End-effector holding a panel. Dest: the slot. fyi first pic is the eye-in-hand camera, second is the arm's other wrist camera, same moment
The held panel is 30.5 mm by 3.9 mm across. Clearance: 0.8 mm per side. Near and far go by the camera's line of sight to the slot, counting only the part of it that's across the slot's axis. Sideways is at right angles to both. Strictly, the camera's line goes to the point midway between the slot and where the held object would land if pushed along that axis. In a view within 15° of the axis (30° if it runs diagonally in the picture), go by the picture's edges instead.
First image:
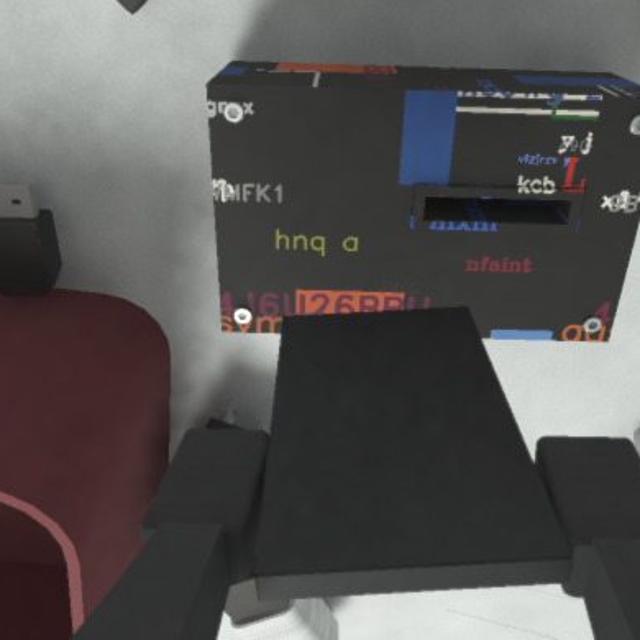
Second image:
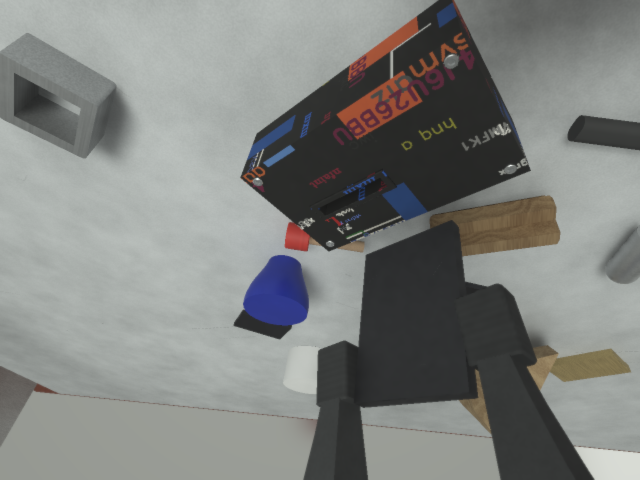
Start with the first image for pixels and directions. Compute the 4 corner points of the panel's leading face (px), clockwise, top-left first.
(282, 315), (467, 305), (466, 325), (284, 335)

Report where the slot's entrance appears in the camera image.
(497, 210)

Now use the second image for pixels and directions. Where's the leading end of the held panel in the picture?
(408, 241)

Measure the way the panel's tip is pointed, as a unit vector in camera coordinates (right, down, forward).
[0.14, -0.78, 0.60]

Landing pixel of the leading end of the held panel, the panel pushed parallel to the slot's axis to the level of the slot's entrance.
(405, 160)

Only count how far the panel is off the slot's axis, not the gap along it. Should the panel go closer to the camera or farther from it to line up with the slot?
Farther

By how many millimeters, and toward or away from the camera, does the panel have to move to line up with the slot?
20 mm away from the camera.

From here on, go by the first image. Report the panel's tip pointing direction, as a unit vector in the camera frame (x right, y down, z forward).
[-0.03, -0.42, 0.90]

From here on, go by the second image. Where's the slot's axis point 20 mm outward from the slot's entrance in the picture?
(347, 234)

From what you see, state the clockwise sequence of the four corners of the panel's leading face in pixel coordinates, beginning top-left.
(365, 254), (451, 219), (458, 226), (373, 260)

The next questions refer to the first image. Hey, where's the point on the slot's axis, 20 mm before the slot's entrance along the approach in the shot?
(521, 249)

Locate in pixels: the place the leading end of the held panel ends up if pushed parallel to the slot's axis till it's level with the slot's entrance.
(367, 227)

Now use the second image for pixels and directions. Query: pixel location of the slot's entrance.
(350, 198)

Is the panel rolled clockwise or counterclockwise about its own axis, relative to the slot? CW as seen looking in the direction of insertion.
Counterclockwise

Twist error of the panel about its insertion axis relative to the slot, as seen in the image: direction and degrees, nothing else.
counterclockwise 4°

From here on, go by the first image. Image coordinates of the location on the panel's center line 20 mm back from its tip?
(387, 399)

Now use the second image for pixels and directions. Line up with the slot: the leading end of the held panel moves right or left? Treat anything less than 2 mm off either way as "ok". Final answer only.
Left

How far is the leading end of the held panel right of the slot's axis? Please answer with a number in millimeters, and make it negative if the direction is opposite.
21

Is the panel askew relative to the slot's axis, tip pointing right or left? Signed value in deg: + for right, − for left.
1

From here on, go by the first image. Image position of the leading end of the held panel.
(375, 320)
